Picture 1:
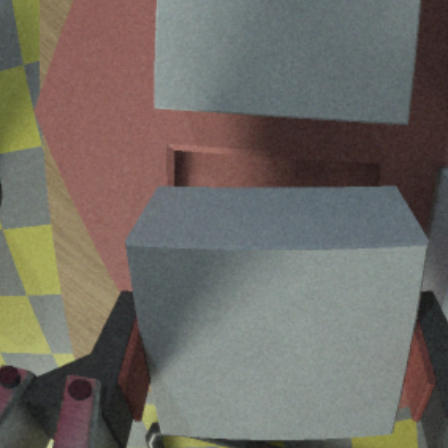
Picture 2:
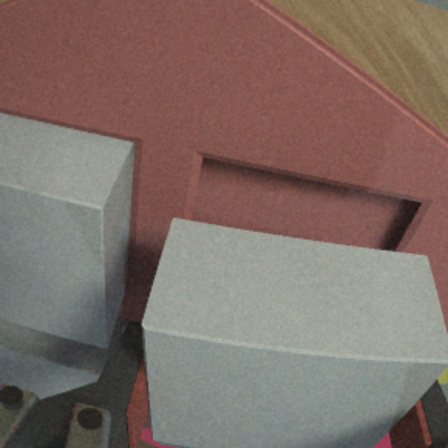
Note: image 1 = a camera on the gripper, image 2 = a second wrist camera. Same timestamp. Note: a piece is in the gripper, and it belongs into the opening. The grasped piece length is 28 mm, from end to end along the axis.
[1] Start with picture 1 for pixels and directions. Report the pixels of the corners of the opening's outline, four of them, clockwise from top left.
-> (173, 151), (382, 164), (355, 329), (177, 318)

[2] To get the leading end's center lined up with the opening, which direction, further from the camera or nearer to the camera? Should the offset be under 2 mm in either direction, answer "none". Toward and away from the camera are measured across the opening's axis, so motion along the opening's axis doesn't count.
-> none

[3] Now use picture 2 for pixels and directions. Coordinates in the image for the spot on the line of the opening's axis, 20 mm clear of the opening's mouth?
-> (288, 320)

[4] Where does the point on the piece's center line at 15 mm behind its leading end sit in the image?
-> (278, 366)

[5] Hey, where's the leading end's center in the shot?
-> (280, 314)

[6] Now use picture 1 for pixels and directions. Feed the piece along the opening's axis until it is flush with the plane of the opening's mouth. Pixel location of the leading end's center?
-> (278, 250)

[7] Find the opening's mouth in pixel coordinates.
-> (271, 251)

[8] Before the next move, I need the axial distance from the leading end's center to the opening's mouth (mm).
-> 18.4 mm

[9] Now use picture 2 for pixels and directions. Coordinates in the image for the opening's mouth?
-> (288, 261)

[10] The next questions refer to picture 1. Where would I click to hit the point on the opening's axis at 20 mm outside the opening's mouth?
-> (269, 290)

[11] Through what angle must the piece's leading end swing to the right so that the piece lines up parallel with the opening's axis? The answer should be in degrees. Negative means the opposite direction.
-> +1

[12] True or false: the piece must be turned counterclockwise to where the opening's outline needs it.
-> False

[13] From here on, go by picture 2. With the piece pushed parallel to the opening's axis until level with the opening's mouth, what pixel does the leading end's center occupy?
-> (281, 261)

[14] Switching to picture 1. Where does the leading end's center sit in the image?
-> (277, 286)

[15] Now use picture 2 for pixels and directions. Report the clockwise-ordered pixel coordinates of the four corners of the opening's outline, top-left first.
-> (202, 159), (423, 205), (348, 330), (177, 303)
